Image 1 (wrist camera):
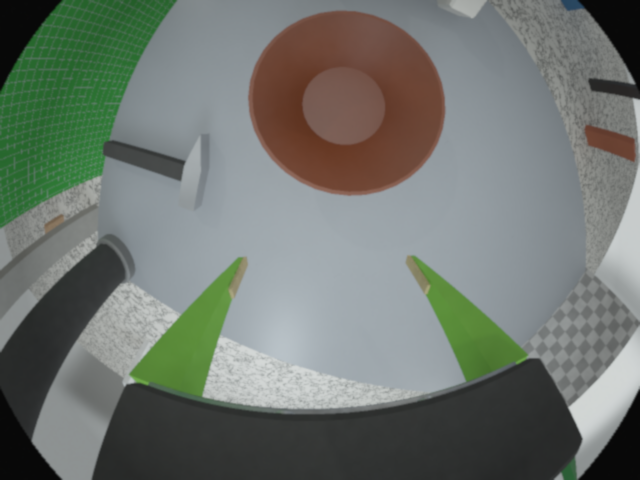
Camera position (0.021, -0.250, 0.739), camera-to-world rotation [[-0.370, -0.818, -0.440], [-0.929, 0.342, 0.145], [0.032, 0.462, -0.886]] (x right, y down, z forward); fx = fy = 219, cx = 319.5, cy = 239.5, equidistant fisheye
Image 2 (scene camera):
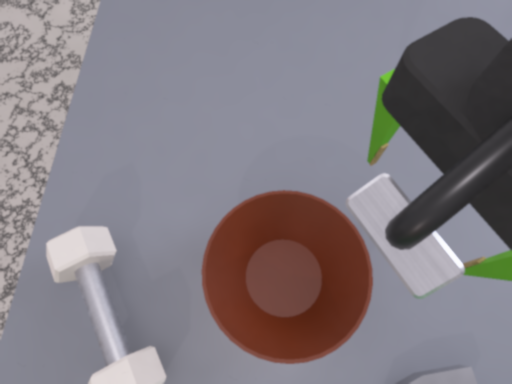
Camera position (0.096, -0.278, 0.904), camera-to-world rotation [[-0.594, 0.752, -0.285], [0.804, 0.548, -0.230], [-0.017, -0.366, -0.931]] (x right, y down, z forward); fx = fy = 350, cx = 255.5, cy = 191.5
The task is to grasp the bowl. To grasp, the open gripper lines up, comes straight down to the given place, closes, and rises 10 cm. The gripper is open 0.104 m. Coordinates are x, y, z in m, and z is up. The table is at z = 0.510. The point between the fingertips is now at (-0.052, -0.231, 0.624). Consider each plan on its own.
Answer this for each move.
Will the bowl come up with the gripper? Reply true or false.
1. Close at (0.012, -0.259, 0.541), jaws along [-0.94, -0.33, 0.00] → false
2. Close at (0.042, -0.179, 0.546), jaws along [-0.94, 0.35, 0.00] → false
